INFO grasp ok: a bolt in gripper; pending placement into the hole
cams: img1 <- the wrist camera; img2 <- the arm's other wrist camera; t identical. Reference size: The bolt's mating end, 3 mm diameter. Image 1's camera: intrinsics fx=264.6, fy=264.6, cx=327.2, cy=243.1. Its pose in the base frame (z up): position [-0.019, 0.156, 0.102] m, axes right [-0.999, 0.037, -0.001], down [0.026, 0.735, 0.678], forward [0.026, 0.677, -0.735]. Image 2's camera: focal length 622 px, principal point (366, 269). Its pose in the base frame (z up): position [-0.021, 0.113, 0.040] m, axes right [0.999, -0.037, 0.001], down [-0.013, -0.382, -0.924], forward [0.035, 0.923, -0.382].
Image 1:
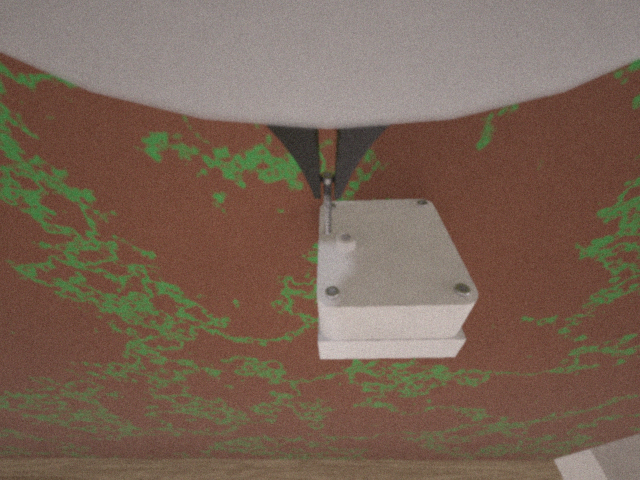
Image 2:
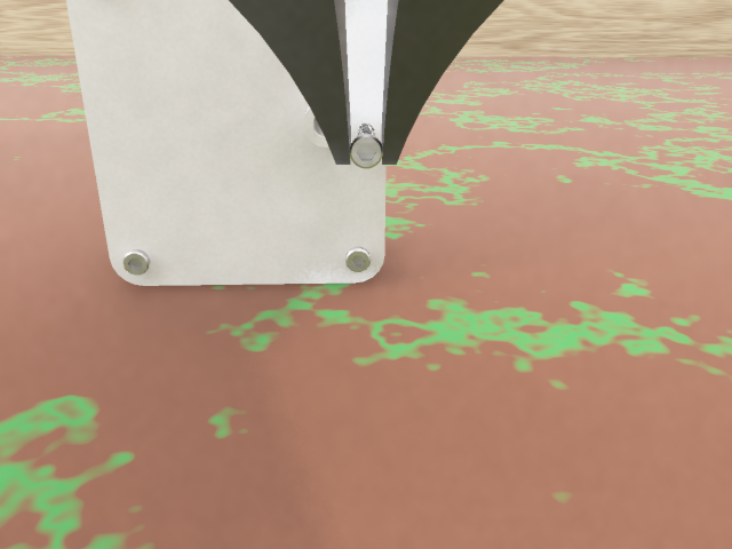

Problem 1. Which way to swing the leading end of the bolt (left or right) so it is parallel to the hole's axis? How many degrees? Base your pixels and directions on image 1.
2.2° right
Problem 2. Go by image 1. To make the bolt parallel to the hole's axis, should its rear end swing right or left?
Left
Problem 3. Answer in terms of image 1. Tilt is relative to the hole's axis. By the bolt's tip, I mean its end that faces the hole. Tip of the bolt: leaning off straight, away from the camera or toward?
Away
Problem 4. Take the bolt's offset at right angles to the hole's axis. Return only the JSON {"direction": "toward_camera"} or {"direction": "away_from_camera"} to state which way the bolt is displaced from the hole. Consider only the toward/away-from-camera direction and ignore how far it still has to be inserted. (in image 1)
{"direction": "away_from_camera"}
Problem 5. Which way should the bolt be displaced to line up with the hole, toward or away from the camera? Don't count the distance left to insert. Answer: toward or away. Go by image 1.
toward
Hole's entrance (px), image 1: (345, 236)
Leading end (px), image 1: (327, 232)
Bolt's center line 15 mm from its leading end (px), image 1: (327, 202)
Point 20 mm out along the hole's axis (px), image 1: (346, 194)
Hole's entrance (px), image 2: (325, 125)
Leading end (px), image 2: (366, 131)
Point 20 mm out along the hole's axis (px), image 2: (322, 147)
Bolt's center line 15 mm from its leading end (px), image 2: (366, 141)
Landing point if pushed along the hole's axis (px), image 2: (365, 129)
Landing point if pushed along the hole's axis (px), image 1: (327, 235)
